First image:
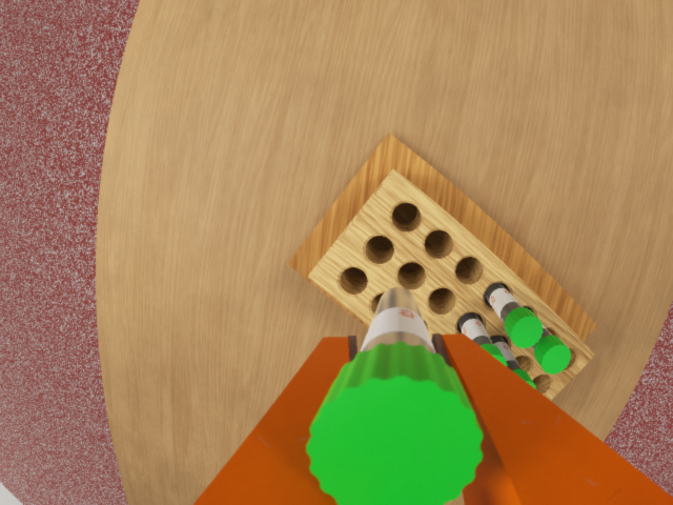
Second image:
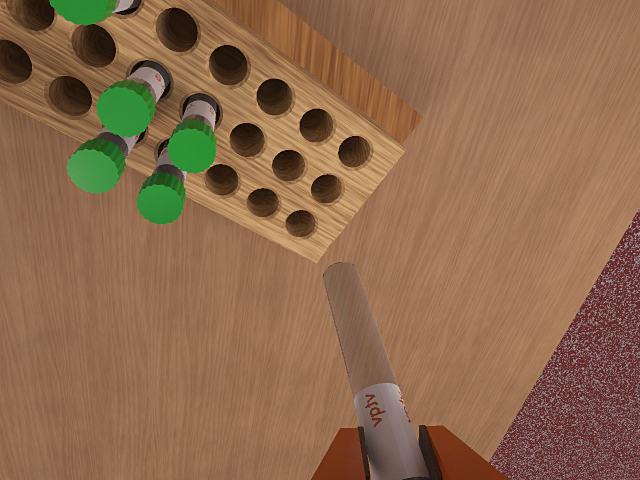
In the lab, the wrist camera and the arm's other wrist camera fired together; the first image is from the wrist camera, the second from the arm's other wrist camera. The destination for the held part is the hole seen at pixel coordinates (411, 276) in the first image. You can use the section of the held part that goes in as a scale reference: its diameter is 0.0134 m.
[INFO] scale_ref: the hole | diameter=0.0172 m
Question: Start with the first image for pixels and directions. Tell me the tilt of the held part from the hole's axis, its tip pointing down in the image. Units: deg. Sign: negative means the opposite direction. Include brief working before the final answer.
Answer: Tip at x=397, y=305
50 mm back along its center line: x=397, y=337
If it were straight, that would be at x=396, y=376
The difference has a component of 37.2 px up in the image
At about 3.85 px/mm, that's 37.2 / 3.85 = 9.7 mm
Its back end leans asin(9.7 / 50) = 11° that way, so its tip points down in the image
=> +11
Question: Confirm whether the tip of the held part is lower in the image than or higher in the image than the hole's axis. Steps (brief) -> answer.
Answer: Tip at x=397, y=305, hole at x=411, y=276
Gap along the axis ≈ 82.5 mm
Pushed straight in, it lands at x=397, y=257
Its miss has a component of 18.6 px up in the image
Scale that way ≈ 1.66 px/mm
Offset = 18.6 / 1.66 = 11.2 mm
=> Higher
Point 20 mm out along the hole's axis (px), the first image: x=413, y=286
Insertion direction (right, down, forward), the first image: [0.17, -0.19, 0.97]
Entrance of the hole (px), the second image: x=288, y=166
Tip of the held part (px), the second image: x=339, y=273
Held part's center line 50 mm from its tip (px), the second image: x=377, y=399
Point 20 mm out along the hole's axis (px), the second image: x=293, y=181
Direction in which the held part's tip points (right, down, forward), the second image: [-0.18, -0.66, 0.73]
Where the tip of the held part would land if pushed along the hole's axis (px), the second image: x=306, y=185
